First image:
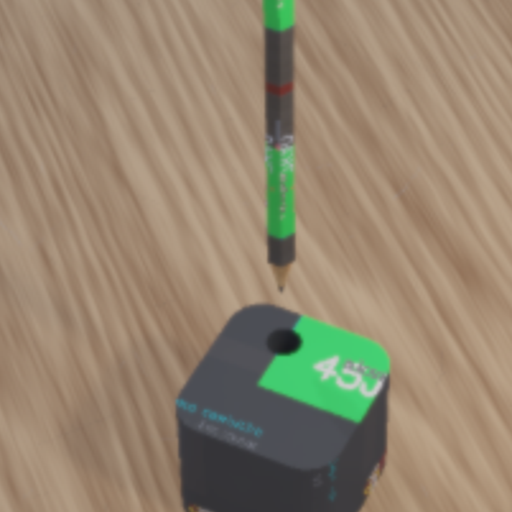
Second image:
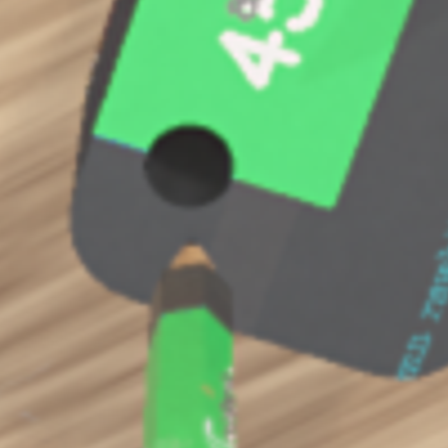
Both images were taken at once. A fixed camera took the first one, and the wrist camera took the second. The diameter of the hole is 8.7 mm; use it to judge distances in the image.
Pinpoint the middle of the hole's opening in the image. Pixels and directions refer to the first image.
(284, 342)

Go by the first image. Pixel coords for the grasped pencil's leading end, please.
(281, 292)

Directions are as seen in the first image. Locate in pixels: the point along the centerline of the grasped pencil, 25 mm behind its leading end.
(280, 216)

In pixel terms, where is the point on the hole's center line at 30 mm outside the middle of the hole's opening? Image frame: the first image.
(283, 255)

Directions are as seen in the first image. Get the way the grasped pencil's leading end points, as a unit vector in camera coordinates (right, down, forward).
[-0.06, 0.68, 0.74]

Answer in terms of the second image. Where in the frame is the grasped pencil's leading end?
(191, 243)

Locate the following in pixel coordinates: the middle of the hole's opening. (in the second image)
(189, 165)

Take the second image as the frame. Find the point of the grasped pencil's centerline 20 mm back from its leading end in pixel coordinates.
(190, 337)

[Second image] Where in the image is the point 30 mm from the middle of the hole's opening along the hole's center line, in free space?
(187, 292)

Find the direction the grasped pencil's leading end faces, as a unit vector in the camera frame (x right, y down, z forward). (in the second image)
[0.01, -0.34, 0.94]

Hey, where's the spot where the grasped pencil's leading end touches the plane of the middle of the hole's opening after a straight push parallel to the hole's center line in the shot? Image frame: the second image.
(192, 171)

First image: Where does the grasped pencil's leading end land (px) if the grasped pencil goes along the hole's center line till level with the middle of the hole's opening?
(281, 342)

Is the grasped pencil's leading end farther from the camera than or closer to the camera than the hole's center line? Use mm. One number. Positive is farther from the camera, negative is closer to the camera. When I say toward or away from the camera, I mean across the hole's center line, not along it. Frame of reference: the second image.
0.6

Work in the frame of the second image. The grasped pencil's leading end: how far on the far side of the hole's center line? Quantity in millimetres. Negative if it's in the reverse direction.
0.6

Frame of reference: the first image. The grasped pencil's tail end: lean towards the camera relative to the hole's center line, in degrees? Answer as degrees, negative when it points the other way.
0
